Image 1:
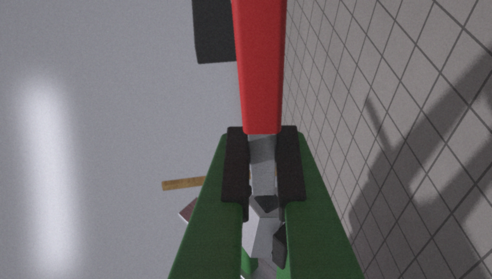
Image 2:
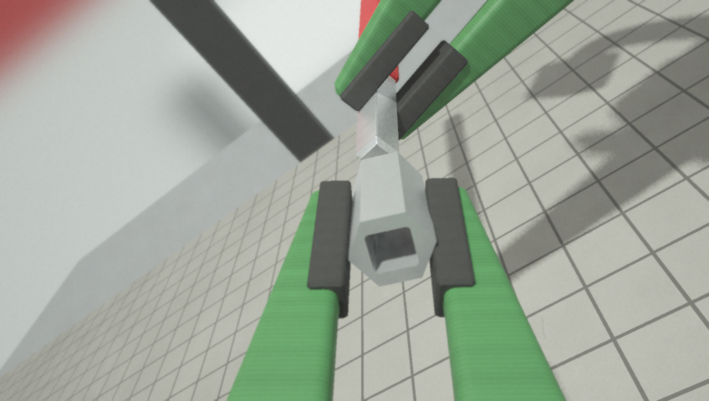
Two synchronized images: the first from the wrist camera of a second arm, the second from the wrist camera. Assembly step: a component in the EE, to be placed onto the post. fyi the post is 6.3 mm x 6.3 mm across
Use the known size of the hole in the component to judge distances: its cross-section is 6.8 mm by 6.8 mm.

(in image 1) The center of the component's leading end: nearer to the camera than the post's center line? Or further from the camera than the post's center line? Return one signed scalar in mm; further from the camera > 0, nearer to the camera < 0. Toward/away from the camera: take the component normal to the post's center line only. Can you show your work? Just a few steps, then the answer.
Image 1: leading end at [268, 201], post at [263, 186]
Image 2: leading end at [386, 183], post at [377, 157]
Let g be the gap along the axis, d the offset away from image 1's camera, and s the offset to the right in image 1
s ≈ 1.6 mm
In image 1 it looks 4.3 mm out along the axis: 0.46 g - 0.89 d + 0.01 s = 4.3
In image 2 it looks 4.7 mm out along the axis: 0.59 g + 0.61 d + 0.53 s = 4.7
Solving: g = 7.5 mm, d = -0.9 mm
Answer: -0.9
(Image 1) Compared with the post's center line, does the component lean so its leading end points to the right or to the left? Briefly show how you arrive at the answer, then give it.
Leading end at [268, 201]
20 mm back along its center line: [260, 236]
If it were straight, that would be at [268, 226]
The difference has a component of 8.7 px to the left
At about 2.93 px/mm, that's 8.7 / 2.93 = 3.0 mm
Its back end leans asin(3.0 / 20) = 9° that way, so its leading end points to the right
Answer: Right
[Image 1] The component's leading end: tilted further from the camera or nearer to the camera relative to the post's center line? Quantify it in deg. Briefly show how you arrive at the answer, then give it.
Leading end at [268, 201]
20 mm back along its center line: [260, 236]
If it were straight, that would be at [268, 226]
The difference has a component of 10.9 px nearer to the camera
At about 2.82 px/mm, that's 10.9 / 2.82 = 3.9 mm
Its back end leans asin(3.9 / 20) = 11° that way, so its leading end points further from the camera
Answer: Further, 11°
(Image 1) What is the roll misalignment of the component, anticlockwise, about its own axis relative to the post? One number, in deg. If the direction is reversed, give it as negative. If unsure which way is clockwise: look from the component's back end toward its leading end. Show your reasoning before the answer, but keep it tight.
Across its leading end, its midline runs from [257, 186] to [281, 216]
Matched to the post, that would run from [267, 185] to [269, 218]
So it's rolled about 34° clockwise
Answer: -34
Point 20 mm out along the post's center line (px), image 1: [263, 215]
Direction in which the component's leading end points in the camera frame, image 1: [0.12, -0.72, -0.68]
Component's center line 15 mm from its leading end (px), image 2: [389, 222]
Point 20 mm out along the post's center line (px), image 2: [377, 228]
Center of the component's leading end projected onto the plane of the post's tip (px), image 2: [386, 159]
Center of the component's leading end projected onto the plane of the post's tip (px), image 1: [268, 189]
